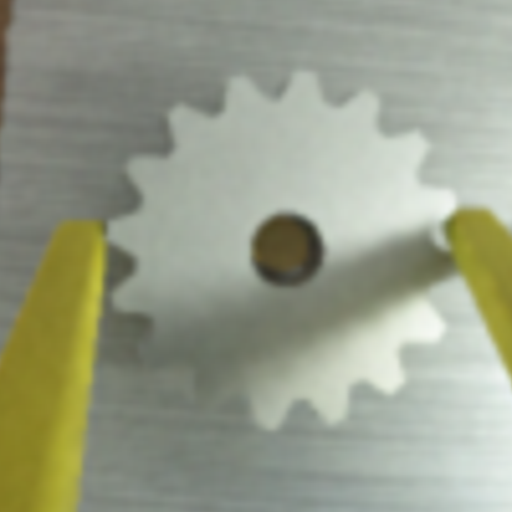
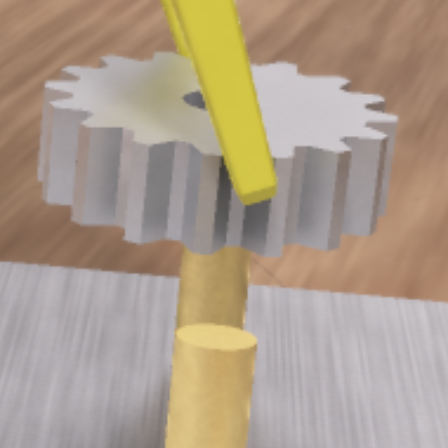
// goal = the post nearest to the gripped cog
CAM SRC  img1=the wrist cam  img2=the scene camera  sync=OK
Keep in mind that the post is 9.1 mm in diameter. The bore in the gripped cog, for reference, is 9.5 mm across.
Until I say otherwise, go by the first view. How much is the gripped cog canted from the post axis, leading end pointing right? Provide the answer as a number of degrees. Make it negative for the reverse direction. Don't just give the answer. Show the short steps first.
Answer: Leading end at (273, 248)
10 mm back along its center line: (283, 249)
If it were straight, that would be at (277, 249)
The difference has a component of 6.2 px right
At about 7.76 px/mm, that's 6.2 / 7.76 = 0.8 mm
Its rear end leans asin(0.8 / 10) = 5° that way, so its leading end points left
Answer: -5
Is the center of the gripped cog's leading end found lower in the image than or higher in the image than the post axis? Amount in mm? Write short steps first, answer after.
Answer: Leading end at (273, 248), post at (284, 237)
Gap along the axis ≈ 2.0 mm
Pushed straight on, it lands at (272, 248)
Its miss has a component of 11.1 px down in the image
Scale that way ≈ 7.28 px/mm
Offset = 11.1 / 7.28 = 1.5 mm
Answer: lower, 1.5 mm
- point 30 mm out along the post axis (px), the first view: (301, 238)
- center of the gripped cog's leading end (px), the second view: (209, 195)
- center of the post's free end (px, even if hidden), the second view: (220, 213)
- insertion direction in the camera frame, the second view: [-0.06, 0.96, 0.29]
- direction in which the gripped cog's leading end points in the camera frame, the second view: [-0.05, 0.93, 0.36]
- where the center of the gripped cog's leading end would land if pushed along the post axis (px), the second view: (208, 209)
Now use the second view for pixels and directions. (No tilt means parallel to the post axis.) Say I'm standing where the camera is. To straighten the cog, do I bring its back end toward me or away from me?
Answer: Away
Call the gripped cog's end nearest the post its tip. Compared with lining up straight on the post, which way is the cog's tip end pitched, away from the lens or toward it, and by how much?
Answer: Away from the lens, 5°
